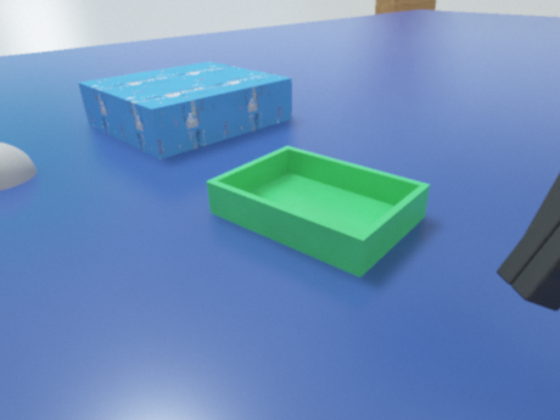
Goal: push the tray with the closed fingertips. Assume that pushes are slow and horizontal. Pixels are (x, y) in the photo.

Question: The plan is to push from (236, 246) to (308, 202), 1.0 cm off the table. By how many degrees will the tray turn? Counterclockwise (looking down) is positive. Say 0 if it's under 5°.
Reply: 0
